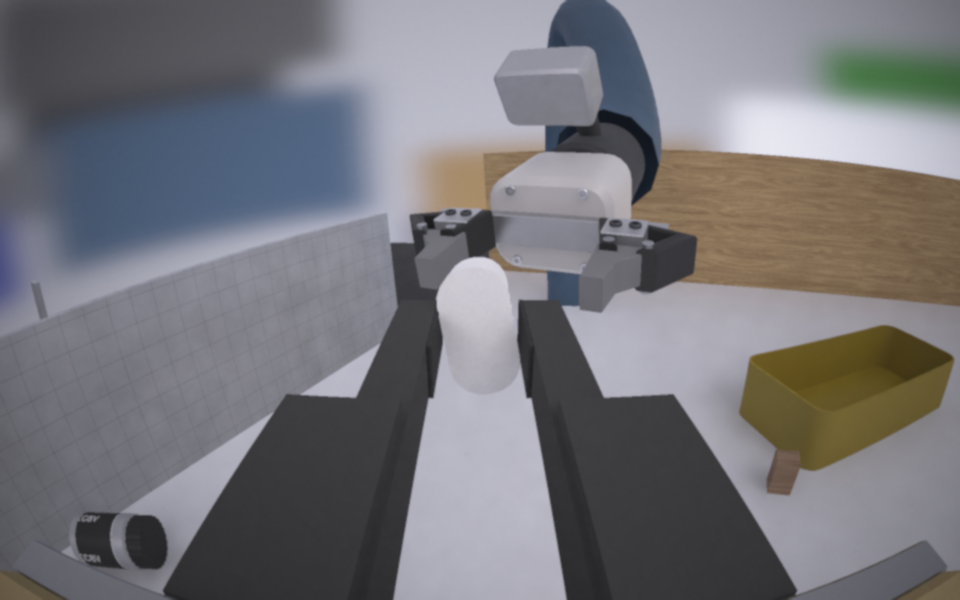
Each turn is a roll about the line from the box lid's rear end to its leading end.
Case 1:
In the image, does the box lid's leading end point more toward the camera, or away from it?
Away
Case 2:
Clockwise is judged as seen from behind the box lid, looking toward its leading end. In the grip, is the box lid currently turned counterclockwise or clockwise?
Counterclockwise
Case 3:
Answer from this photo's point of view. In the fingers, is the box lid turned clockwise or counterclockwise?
Counterclockwise
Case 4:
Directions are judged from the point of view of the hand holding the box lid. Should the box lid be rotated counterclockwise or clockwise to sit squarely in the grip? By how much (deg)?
10 degrees clockwise
